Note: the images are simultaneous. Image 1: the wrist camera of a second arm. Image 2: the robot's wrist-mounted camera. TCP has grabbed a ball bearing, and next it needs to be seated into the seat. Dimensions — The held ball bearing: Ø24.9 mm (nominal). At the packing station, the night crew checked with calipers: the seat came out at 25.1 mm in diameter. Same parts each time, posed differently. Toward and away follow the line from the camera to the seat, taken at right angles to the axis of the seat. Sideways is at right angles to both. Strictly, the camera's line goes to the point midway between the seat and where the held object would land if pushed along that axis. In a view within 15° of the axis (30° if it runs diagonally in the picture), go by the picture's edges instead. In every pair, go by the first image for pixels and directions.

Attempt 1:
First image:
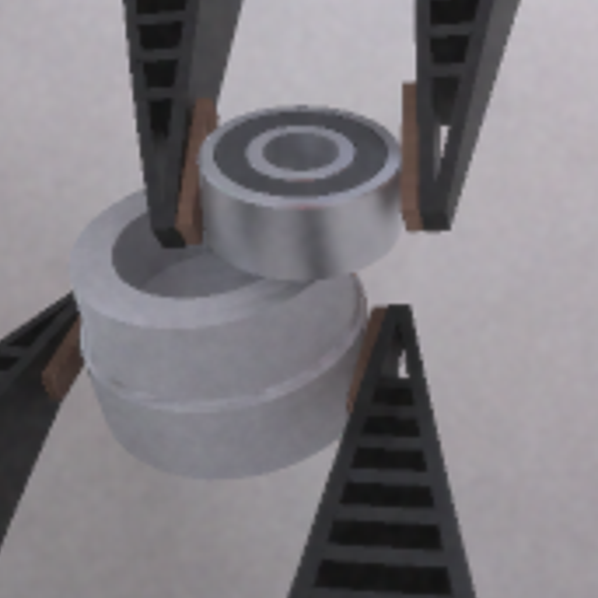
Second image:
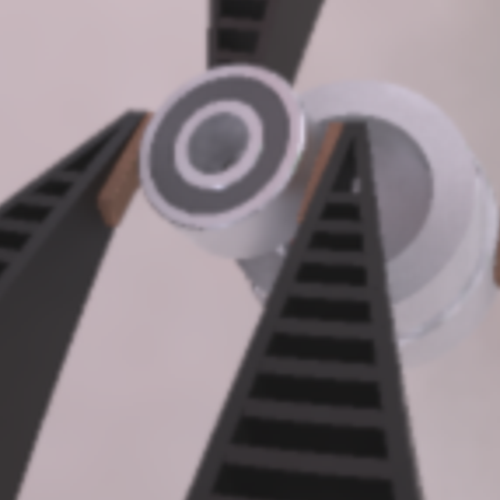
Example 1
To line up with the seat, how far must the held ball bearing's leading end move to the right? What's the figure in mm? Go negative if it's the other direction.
-12.8
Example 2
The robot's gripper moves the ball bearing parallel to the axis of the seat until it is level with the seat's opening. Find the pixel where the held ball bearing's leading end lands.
(305, 240)

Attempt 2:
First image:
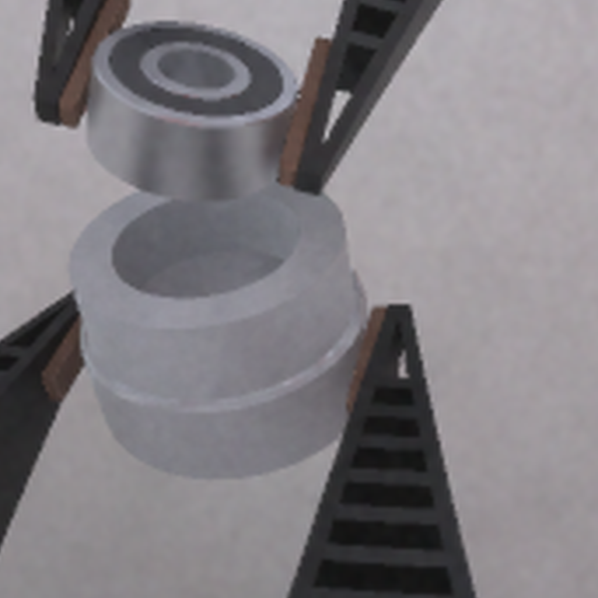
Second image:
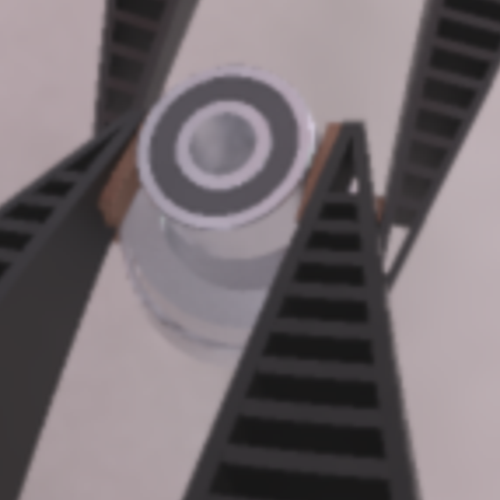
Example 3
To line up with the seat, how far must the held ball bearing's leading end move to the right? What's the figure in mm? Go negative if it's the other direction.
0.0
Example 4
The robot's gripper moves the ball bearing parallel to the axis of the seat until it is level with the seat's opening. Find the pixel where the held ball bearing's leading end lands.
(204, 240)

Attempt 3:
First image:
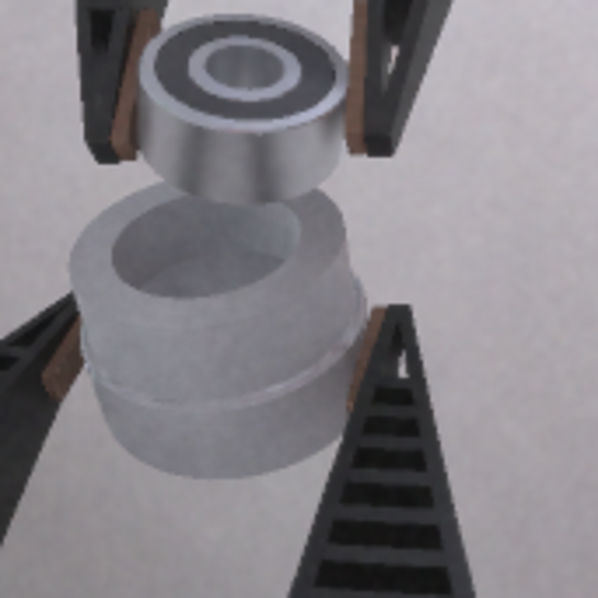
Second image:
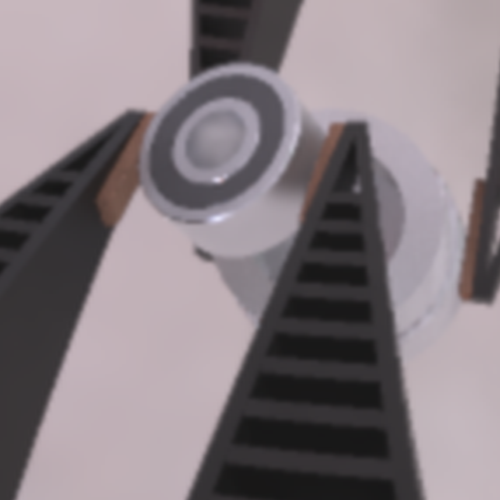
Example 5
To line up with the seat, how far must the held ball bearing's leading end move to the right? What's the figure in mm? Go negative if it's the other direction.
-6.8
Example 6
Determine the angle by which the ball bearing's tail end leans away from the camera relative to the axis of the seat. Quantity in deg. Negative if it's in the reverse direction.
-11
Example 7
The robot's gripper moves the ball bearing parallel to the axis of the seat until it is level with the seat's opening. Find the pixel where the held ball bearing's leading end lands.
(258, 240)

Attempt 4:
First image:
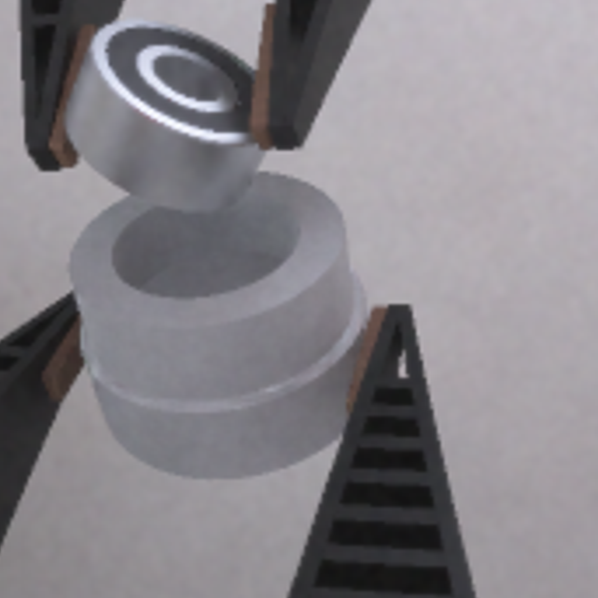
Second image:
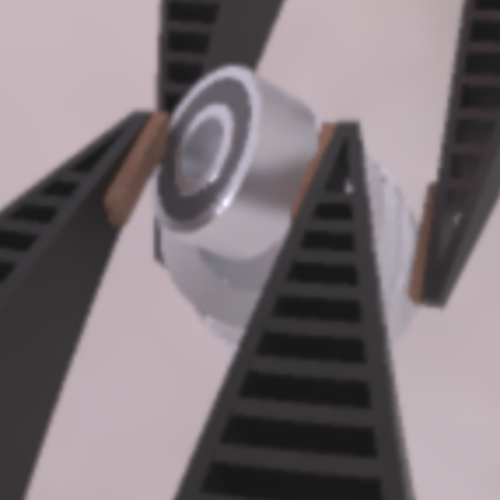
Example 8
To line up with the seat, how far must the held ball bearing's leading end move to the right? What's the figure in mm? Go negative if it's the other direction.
3.3
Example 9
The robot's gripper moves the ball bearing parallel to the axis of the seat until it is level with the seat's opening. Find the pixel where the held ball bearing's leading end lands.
(179, 239)

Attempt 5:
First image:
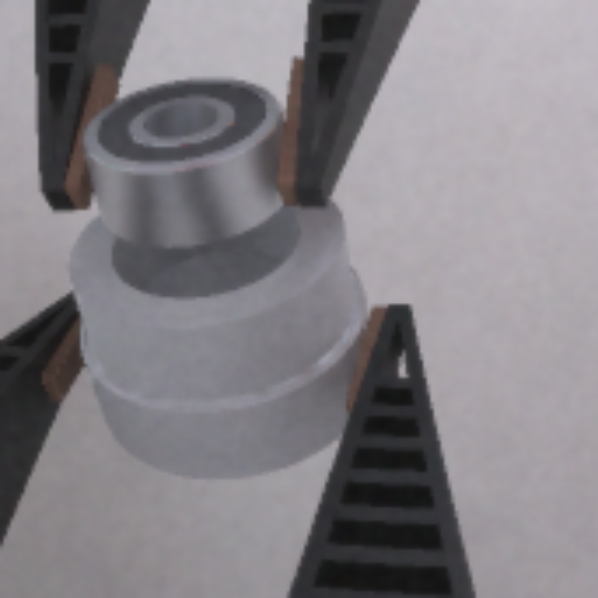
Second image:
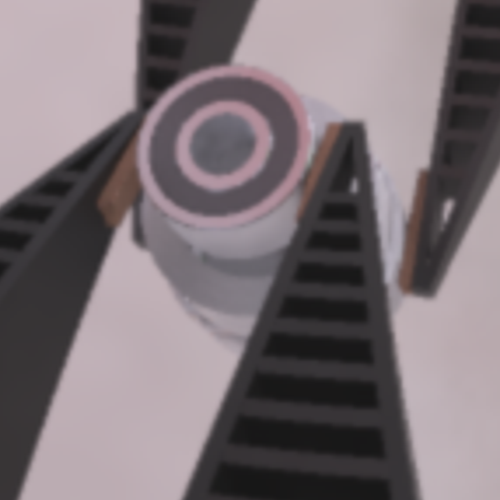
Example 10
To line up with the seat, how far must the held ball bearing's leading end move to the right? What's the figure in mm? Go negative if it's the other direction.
0.0
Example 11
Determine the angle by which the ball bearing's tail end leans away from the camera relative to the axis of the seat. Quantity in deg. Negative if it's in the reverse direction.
0
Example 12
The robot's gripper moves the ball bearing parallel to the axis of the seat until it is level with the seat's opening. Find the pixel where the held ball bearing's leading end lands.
(205, 240)
